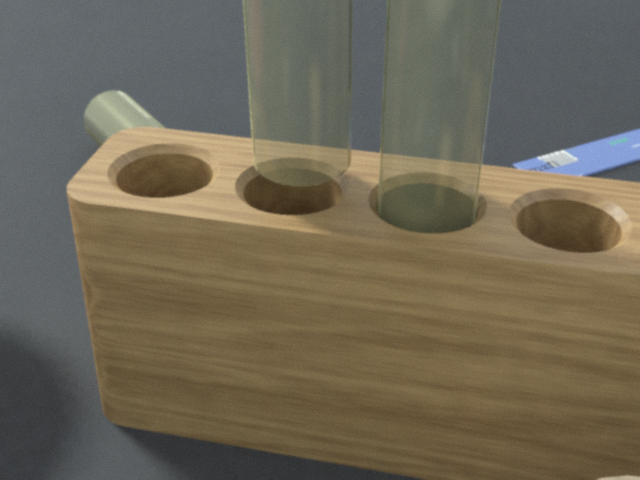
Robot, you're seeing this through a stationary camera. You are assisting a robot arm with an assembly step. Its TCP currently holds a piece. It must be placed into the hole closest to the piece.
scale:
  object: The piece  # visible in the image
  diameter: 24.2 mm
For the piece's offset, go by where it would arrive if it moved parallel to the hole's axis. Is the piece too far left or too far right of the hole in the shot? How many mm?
Right, 3 mm
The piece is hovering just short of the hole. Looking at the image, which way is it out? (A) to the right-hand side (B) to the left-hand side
A
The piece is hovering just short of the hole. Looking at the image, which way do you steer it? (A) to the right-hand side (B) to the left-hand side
B
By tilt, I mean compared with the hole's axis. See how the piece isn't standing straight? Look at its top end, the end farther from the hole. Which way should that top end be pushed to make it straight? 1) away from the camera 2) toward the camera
1
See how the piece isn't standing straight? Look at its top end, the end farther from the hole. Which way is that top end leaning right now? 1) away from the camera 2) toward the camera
2
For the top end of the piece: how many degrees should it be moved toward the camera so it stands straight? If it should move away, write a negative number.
-3°
